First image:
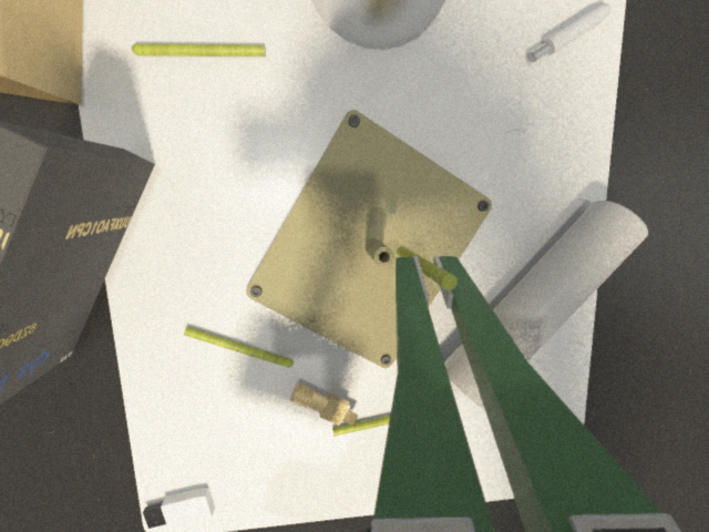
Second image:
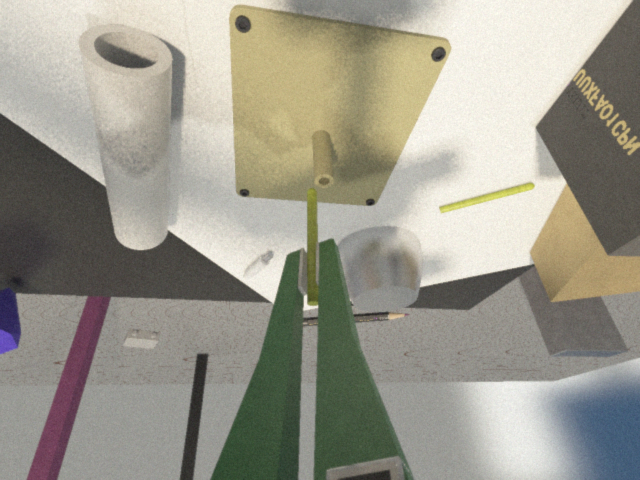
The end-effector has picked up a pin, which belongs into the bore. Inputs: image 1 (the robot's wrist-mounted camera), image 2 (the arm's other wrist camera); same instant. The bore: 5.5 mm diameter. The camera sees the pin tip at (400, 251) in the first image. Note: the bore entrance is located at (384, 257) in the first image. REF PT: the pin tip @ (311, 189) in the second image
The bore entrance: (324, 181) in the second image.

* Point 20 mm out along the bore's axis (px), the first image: (393, 265)
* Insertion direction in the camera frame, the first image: [-0.11, -0.19, 0.98]
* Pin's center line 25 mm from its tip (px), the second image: (312, 229)
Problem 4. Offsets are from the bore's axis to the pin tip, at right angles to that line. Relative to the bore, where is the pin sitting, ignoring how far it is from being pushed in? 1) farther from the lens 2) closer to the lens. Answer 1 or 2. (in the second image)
1
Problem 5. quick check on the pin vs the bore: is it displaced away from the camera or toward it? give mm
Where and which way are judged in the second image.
away from the camera, 5.2 mm
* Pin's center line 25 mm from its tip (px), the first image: (415, 260)
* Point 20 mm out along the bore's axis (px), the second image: (326, 213)
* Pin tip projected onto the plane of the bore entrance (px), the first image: (400, 251)
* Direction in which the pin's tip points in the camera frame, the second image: [-0.02, -0.84, 0.54]
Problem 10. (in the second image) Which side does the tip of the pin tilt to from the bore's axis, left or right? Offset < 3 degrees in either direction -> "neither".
neither
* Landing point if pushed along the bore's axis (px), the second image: (311, 188)
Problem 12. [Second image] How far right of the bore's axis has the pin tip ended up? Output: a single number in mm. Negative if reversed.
-6.4
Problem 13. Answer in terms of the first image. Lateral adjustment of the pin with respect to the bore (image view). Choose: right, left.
Left
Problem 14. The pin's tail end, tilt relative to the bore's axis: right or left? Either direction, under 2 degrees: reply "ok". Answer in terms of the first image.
ok
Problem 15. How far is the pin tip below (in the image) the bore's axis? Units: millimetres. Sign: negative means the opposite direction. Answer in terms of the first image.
-2.8
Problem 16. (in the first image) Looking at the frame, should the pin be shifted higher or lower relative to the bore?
Lower
